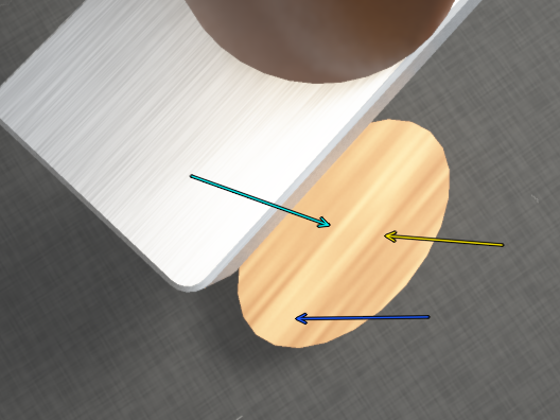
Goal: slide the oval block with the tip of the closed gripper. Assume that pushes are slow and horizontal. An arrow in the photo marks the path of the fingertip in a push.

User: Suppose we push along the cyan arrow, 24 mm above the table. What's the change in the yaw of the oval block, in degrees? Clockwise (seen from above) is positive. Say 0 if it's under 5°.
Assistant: 0
